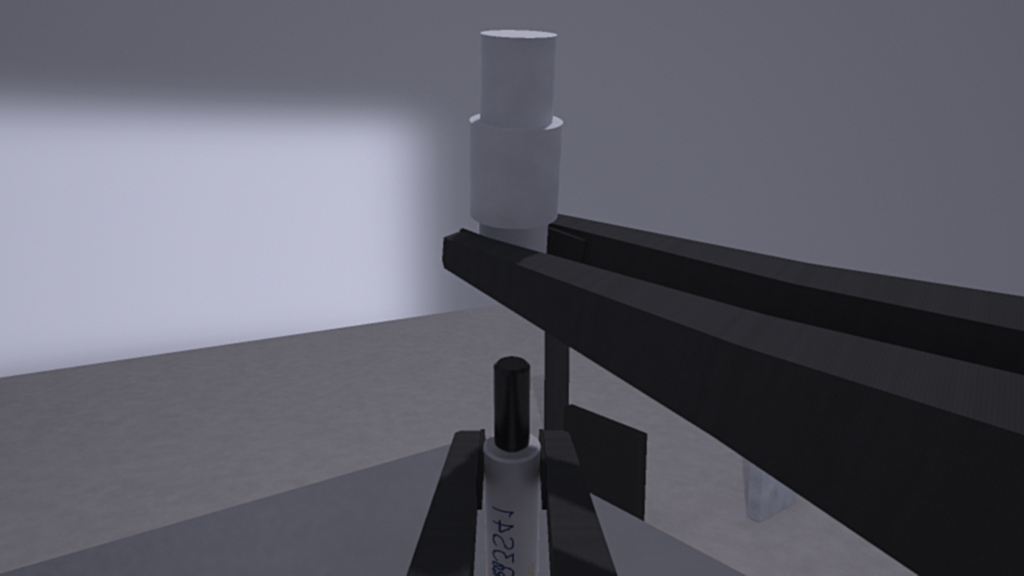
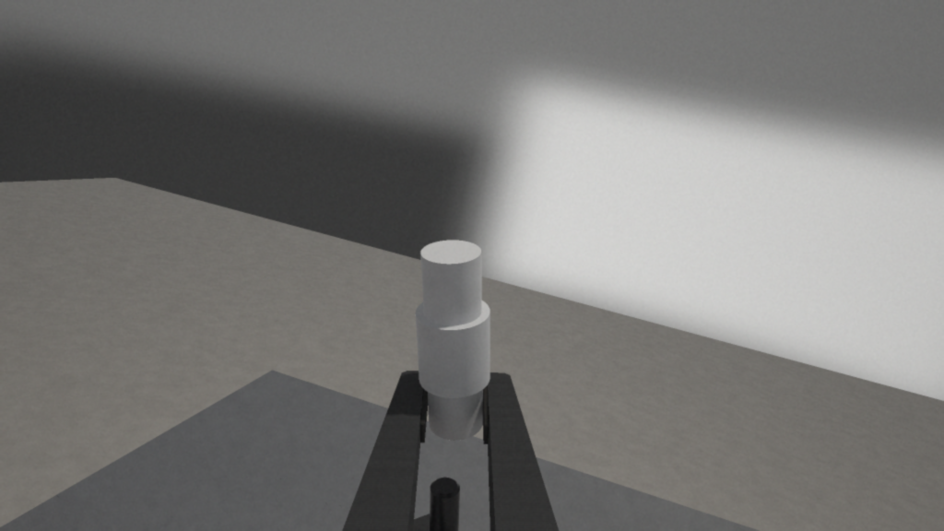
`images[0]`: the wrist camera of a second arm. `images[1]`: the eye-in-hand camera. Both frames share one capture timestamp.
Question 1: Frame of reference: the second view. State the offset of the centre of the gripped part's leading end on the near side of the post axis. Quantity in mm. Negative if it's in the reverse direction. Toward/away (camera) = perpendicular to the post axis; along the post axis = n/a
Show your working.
The second view: leading end at [456, 423], post at [445, 485]
The first view: leading end at [511, 278], post at [511, 363]
Let g be the gap along the axis, d the offset away from the second view's camera, and s the offset to the right in the second view
s ≈ 2.5 mm
In the second view it looks 15.8 mm out along the axis: 0.76 g + 0.65 d - 0.01 s = 15.8
In the first view it looks 0.0 mm across the axis (right is positive): -0.82 d + 0.57 s = 0.0
Solving: g = 19.3 mm, d = 1.7 mm
Answer: -1.7
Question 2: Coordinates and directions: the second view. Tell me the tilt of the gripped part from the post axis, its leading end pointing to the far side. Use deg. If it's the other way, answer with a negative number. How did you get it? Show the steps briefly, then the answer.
Leading end at [456, 423]
50 mm back along its center line: [451, 251]
If it were straight, that would be at [461, 247]
The difference has a component of 4.5 px to the near side
At about 1.37 px/mm, that's 4.5 / 1.37 = 3.3 mm
Its rear end leans asin(3.3 / 50) = 4° that way, so its leading end points to the far side
Answer: 4
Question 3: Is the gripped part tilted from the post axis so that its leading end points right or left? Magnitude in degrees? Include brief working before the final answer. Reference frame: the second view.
Leading end at [456, 423]
50 mm back along its center line: [451, 251]
If it were straight, that would be at [461, 247]
The difference has a component of 9.8 px left
At about 4.21 px/mm, that's 9.8 / 4.21 = 2.3 mm
Its rear end leans asin(2.3 / 50) = 3° that way, so its leading end points right
Answer: 3° right
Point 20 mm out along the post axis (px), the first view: [511, 280]
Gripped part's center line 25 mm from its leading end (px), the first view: [515, 166]
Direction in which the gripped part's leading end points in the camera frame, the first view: [-0.03, 0.90, 0.44]
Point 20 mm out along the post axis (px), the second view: [446, 424]
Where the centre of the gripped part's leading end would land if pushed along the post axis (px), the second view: [454, 481]
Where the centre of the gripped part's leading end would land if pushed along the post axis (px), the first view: [511, 356]
